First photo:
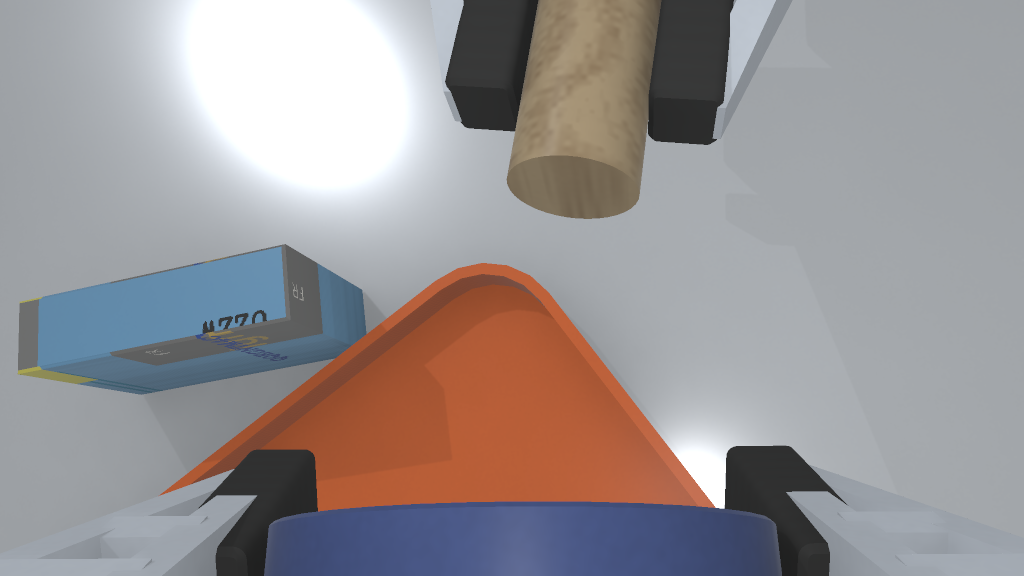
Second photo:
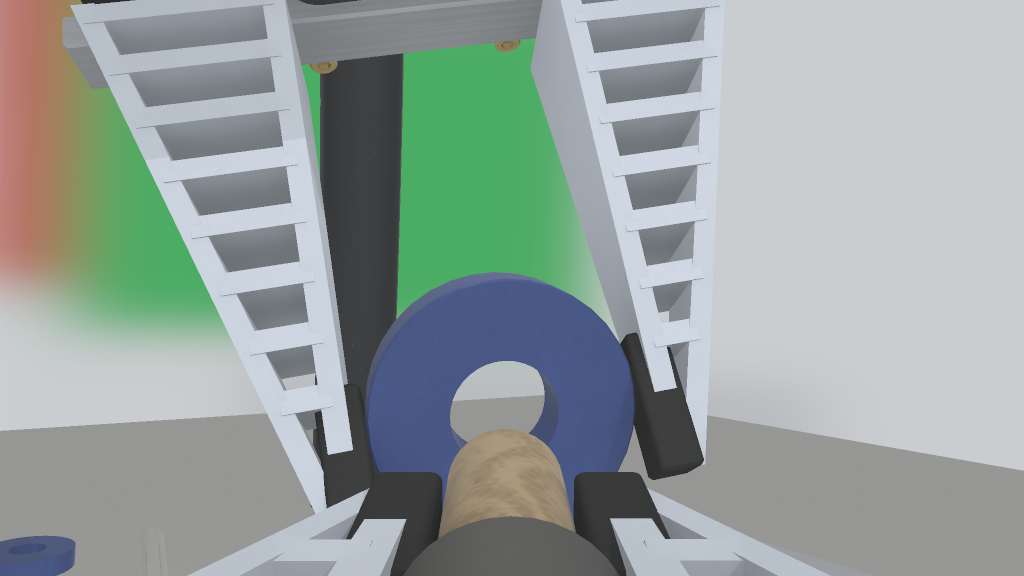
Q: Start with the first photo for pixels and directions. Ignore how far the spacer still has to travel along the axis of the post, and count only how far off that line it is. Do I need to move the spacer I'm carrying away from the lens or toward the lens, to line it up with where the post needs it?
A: I need to move it toward the lens.

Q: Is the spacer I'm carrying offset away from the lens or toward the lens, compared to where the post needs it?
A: It's offset away from the lens.

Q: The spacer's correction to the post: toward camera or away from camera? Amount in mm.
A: Toward camera, 1.2 mm.

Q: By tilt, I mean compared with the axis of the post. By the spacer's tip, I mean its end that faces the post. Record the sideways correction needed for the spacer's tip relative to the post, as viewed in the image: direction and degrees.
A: Right, 9.3°

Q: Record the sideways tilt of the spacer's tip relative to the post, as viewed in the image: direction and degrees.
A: Left, 9.3°

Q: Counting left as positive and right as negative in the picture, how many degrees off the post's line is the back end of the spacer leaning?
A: -9.3°
